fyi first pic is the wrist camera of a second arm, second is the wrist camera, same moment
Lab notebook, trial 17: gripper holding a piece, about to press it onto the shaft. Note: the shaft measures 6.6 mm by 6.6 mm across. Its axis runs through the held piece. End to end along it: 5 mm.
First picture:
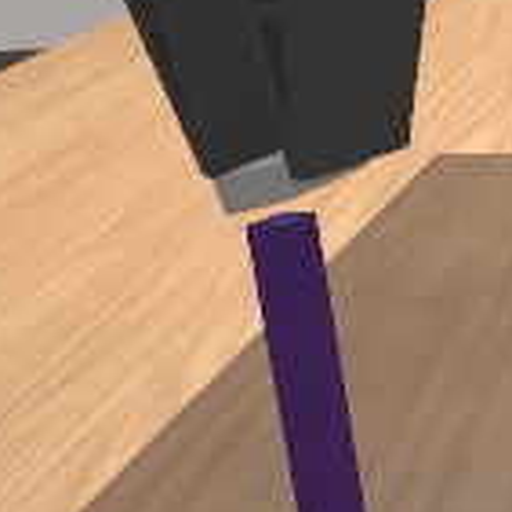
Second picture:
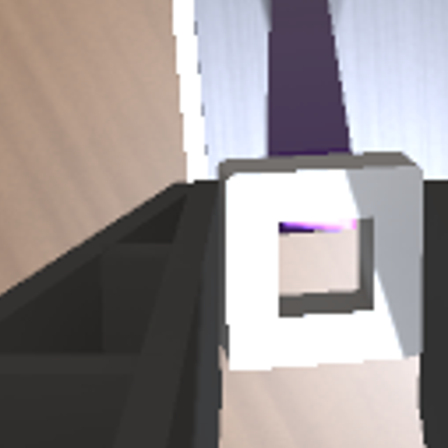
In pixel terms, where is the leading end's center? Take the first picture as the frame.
[297, 190]
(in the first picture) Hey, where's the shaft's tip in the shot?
[280, 219]
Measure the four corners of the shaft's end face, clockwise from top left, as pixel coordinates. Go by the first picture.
[245, 225], [280, 211], [316, 213], [280, 227]
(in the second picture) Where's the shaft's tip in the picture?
[311, 191]
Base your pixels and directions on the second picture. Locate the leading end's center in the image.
[312, 247]
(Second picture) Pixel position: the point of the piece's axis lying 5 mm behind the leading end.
[326, 267]
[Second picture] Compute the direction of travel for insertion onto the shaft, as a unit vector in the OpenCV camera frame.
[0.00, -0.23, 0.97]
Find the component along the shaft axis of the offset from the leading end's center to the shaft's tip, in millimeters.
2.8
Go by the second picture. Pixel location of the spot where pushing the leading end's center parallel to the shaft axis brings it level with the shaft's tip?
[311, 234]
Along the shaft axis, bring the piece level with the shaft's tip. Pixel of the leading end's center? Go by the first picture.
[300, 212]
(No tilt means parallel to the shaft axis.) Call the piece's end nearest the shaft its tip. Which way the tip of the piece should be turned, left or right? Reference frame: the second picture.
It should be turned to the right.
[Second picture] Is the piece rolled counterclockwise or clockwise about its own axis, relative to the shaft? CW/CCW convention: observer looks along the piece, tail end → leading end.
clockwise
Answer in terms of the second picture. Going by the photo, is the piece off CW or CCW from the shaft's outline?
It's off 4° CW.
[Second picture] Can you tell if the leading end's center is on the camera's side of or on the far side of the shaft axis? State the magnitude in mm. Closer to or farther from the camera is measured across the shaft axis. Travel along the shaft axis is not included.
3.5 mm to the far side
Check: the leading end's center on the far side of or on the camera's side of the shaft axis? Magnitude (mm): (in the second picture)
3.5 mm to the far side
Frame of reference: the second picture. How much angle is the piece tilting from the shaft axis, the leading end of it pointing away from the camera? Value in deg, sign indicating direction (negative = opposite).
3
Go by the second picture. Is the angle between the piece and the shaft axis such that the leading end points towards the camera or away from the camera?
away
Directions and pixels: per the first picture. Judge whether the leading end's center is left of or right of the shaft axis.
right
